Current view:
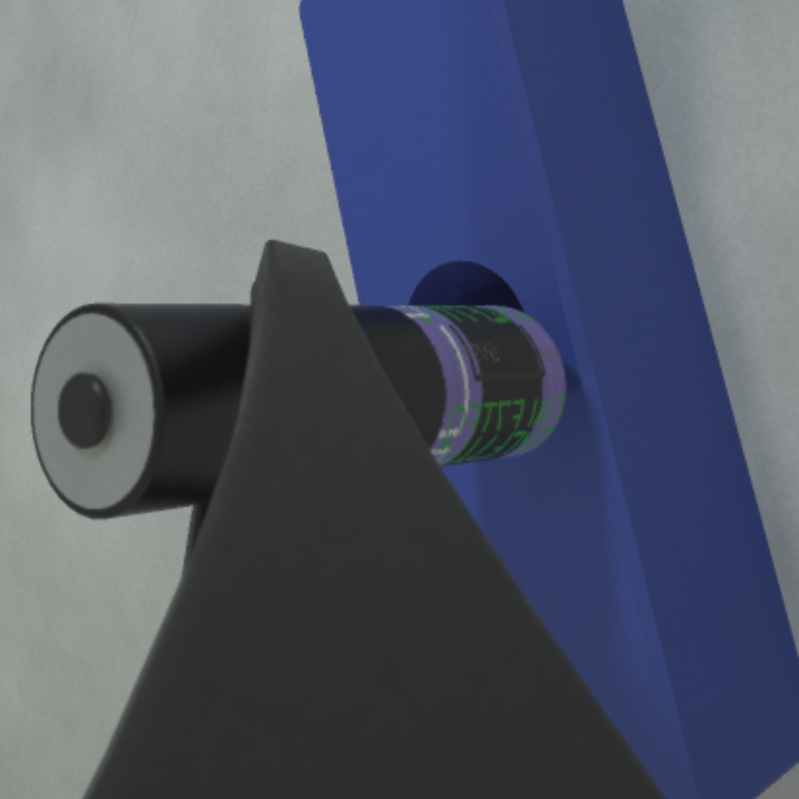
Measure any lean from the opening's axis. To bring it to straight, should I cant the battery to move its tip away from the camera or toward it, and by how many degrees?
Tip toward the camera, 3°
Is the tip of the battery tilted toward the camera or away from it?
away
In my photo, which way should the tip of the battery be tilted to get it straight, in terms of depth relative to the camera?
Toward the camera
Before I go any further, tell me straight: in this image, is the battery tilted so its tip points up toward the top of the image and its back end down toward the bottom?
No
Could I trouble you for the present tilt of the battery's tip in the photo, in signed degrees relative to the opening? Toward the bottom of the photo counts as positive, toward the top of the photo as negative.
+4°
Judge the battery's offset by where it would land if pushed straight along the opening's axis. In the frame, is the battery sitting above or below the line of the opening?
Below
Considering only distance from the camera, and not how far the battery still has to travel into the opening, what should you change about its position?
Move it farther from the camera
